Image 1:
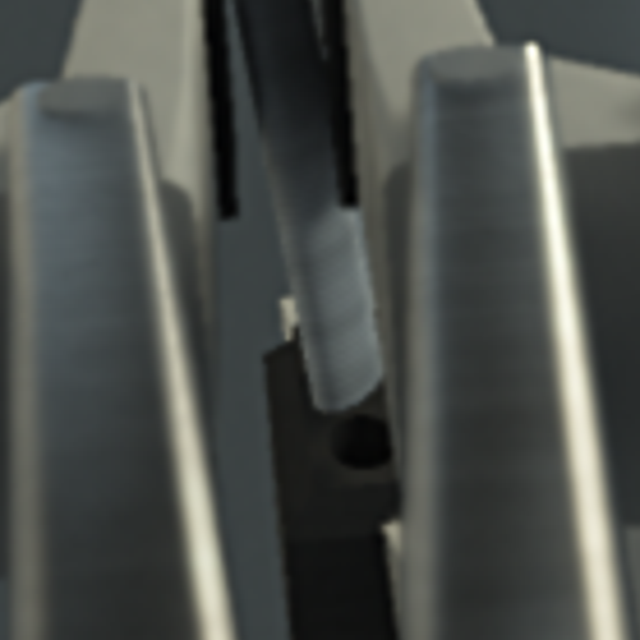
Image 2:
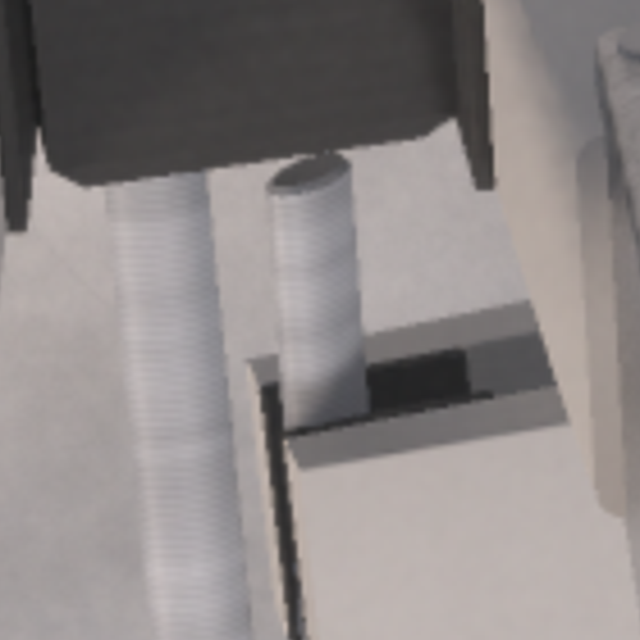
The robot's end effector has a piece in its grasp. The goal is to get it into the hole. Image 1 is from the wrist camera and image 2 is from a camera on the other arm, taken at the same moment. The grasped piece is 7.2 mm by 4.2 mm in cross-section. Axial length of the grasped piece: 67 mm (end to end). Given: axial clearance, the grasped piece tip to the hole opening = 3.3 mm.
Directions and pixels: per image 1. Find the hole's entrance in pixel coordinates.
x=363, y=441

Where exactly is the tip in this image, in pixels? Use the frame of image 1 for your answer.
x=350, y=390

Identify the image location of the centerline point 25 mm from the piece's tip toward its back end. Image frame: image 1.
x=284, y=58

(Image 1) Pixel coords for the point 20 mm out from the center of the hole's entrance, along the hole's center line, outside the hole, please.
x=343, y=173

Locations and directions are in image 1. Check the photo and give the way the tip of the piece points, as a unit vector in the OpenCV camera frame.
[0.18, 0.96, 0.23]

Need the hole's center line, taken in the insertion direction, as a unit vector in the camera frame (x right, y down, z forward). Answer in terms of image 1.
[0.07, 0.97, 0.22]

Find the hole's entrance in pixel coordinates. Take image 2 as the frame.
x=322, y=124

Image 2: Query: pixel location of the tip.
x=308, y=169

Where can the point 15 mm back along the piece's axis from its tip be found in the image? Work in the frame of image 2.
x=322, y=359

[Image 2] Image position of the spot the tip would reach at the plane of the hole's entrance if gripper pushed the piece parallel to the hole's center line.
x=303, y=124

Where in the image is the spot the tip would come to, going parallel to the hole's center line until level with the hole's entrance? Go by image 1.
x=353, y=434

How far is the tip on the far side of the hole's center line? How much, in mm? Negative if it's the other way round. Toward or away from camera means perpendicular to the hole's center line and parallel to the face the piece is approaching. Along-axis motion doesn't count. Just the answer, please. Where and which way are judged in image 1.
1.2

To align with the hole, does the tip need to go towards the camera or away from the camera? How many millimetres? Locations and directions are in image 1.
towards, 1.2 mm

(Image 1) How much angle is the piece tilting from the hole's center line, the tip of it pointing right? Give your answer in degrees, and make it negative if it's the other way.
6

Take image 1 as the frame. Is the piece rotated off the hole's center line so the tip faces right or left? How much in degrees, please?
right, 6°

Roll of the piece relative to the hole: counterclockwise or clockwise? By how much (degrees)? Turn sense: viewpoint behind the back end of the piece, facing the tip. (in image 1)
clockwise, 32°

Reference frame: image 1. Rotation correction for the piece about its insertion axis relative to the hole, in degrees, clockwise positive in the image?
-32

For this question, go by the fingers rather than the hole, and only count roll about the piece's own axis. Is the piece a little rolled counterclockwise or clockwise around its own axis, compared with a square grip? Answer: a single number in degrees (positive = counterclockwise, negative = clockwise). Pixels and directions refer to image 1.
-30

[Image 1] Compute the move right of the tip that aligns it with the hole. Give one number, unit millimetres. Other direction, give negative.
0.6

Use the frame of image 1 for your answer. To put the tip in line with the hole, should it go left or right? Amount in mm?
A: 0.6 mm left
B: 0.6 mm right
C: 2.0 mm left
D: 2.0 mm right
B

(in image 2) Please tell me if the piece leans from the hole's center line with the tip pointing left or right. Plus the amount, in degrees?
right, 1°
